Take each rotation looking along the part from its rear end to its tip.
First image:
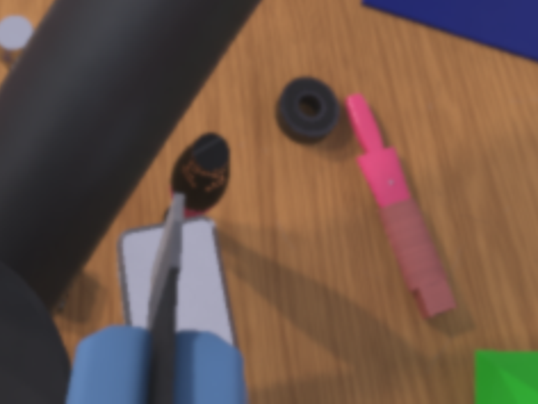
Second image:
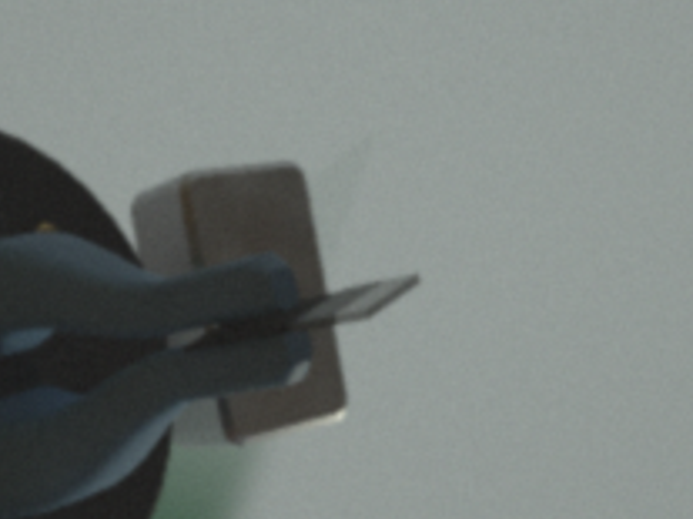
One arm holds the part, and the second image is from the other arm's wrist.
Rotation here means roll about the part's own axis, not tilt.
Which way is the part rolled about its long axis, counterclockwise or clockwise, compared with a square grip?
clockwise
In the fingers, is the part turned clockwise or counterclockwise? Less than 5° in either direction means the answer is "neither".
clockwise
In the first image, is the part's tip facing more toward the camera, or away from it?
away
